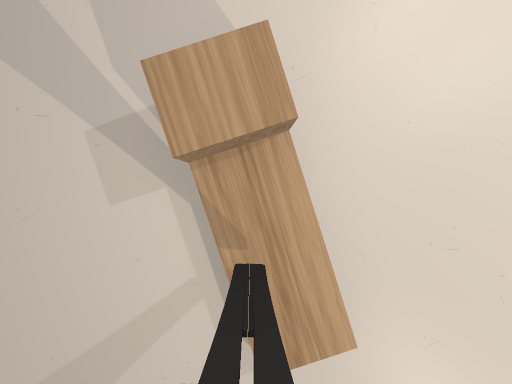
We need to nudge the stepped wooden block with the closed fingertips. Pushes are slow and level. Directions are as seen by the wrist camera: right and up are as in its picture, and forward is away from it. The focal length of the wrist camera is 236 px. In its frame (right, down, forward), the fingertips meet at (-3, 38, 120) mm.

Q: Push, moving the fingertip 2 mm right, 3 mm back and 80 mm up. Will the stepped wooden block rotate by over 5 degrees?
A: No
